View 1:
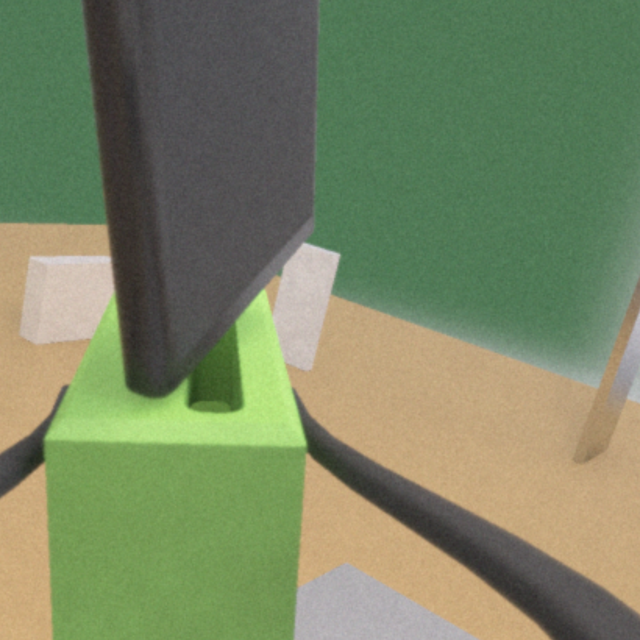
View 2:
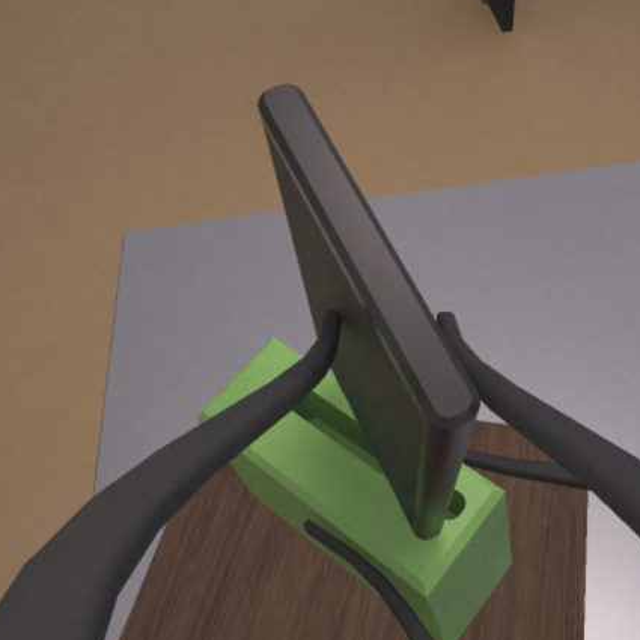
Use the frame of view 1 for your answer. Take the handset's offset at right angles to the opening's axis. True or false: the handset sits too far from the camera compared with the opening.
False
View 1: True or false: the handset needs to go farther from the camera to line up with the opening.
True
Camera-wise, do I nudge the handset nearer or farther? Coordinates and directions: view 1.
farther
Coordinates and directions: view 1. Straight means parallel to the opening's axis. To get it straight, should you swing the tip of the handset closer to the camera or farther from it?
closer
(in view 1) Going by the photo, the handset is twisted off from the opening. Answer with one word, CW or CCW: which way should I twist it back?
CCW
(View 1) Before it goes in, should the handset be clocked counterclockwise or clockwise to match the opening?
counterclockwise
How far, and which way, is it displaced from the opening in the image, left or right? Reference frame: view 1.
3.3 mm right
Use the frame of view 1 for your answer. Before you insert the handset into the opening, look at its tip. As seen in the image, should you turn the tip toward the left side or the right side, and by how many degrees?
The left side, 4 degrees
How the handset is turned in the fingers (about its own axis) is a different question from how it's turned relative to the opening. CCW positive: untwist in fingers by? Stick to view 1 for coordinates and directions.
-28°
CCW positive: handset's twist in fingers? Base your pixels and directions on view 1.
+28°
